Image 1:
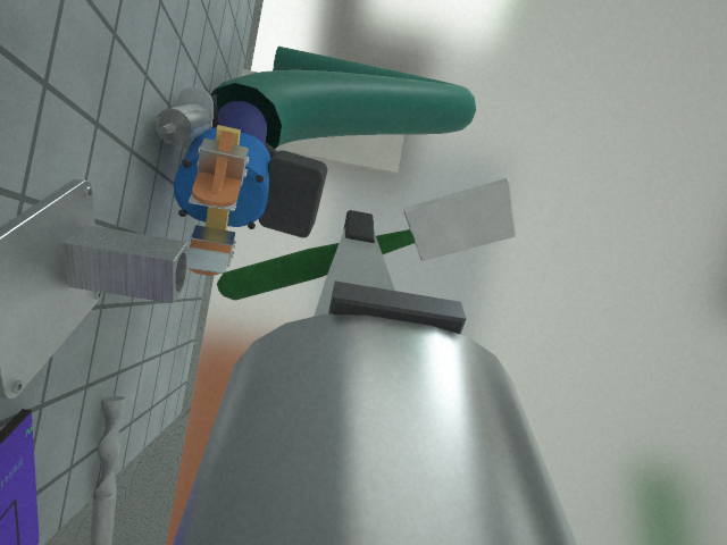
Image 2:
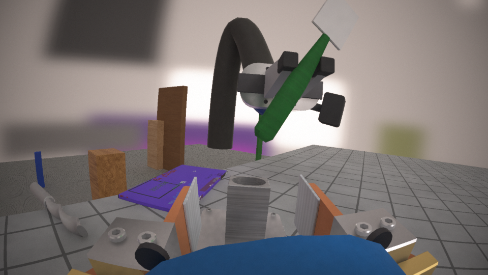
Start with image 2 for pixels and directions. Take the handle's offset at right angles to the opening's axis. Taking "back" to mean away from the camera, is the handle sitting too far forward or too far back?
too far back
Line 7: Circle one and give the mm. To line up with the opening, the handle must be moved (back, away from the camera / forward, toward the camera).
Forward, toward the camera, 16 mm
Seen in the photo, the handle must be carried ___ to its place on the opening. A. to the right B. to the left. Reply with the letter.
B
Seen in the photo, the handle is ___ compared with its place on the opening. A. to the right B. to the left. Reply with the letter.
A
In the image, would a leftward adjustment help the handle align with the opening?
Yes
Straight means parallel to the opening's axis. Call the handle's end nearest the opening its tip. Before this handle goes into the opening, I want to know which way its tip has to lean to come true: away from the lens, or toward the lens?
Away from the lens
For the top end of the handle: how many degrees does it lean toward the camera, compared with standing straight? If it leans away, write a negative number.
-5°
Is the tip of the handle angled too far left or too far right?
Too far left
